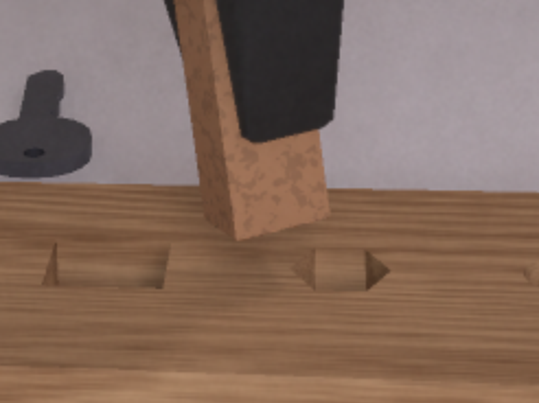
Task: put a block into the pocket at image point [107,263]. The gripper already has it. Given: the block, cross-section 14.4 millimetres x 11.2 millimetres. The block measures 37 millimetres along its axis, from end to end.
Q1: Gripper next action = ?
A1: Swing the block's back end 6° right and 8° to the near side, pivoting on its tip. Roll it 28° clockwise, as seen from its back end. Shift the block 22.9 mm left and 1.4 mm to the far side. Then guide it straight in.
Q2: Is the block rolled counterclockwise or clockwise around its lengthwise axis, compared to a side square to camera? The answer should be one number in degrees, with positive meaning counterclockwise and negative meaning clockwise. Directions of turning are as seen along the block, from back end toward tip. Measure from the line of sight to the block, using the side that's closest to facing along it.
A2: 22
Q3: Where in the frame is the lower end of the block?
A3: [266, 219]
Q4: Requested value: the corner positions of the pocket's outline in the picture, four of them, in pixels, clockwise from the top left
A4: [56, 238], [171, 241], [162, 288], [41, 285]
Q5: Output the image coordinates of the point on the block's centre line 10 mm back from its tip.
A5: [257, 151]
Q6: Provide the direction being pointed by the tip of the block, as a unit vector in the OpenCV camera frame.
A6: [0.15, 0.98, 0.14]
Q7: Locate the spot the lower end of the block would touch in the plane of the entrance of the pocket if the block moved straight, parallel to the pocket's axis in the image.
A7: [267, 264]
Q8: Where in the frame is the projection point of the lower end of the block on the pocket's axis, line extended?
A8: [105, 218]
